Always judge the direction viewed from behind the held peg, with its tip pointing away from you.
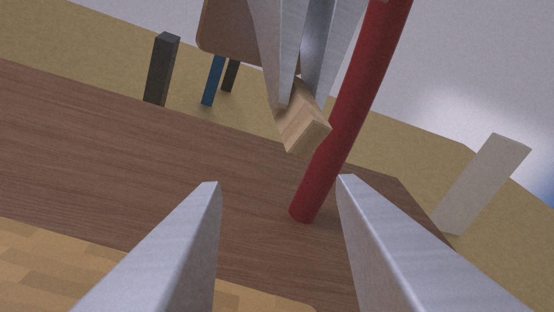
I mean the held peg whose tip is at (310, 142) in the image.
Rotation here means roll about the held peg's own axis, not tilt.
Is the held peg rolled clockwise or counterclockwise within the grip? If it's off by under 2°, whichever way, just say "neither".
Counterclockwise
